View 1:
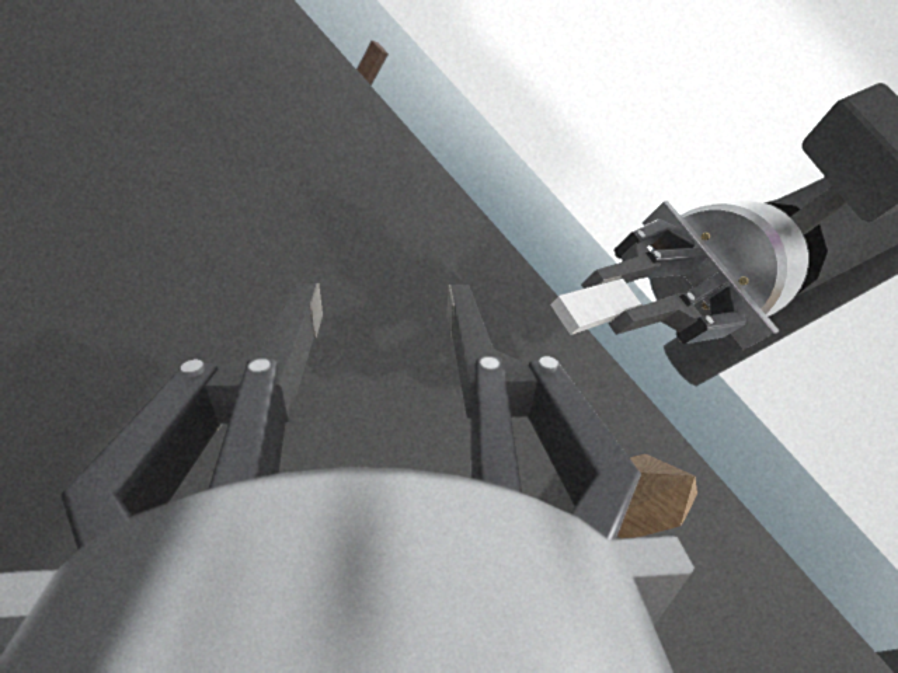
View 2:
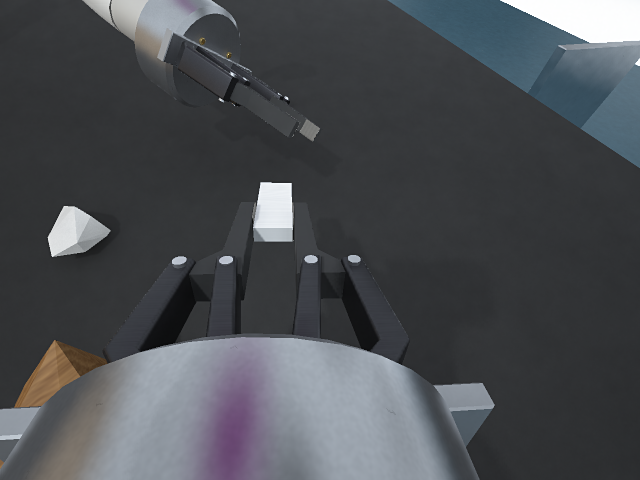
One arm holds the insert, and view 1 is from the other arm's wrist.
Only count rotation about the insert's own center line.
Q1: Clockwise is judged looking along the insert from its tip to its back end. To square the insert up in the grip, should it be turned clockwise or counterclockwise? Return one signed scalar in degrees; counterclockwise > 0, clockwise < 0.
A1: 0
